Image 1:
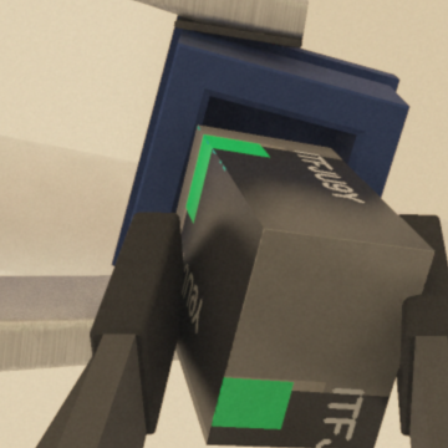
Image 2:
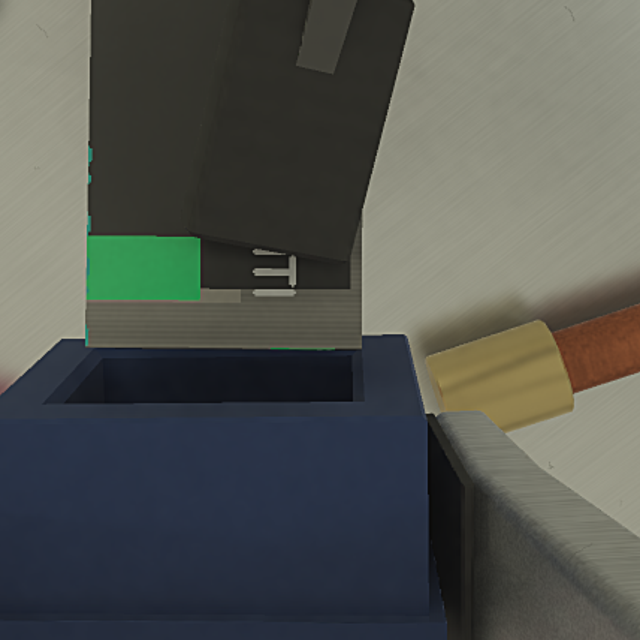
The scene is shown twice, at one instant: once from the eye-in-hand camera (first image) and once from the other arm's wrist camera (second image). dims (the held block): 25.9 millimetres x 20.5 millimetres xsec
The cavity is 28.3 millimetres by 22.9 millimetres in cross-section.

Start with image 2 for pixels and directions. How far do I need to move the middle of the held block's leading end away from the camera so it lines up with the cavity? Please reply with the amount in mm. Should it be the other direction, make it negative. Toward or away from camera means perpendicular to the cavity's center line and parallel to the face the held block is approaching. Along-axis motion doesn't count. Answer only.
2
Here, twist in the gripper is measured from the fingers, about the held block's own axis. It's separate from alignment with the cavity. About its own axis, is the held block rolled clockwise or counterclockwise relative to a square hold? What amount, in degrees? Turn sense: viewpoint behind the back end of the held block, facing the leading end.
Clockwise, 15 degrees
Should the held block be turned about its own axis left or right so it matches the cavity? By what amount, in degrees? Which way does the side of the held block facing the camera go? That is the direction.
Left, 2 degrees
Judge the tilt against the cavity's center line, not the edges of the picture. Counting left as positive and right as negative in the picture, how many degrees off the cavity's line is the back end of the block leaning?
-2°
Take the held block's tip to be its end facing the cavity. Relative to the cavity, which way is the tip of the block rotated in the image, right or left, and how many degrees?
Left, 2 degrees
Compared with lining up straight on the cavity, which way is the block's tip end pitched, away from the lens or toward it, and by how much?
Toward the lens, 13°
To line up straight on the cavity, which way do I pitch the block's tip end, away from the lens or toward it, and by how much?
Away from the lens, 13°
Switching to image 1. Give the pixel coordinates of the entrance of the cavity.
x=259, y=205
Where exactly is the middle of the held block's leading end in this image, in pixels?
x=244, y=218
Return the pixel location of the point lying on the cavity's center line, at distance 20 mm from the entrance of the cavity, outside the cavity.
x=264, y=251
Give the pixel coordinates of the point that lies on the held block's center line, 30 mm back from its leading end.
x=302, y=314
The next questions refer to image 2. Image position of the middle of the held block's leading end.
x=229, y=349
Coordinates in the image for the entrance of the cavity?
x=215, y=371
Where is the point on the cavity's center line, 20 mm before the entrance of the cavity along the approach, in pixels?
x=208, y=178
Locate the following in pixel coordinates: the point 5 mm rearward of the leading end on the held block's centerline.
x=230, y=300
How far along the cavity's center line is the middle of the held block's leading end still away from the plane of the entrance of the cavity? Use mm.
3 mm
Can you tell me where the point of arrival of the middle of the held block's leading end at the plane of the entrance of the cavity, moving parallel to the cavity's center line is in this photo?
x=230, y=375
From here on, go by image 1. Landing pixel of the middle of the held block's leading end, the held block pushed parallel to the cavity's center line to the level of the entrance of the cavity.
x=244, y=213
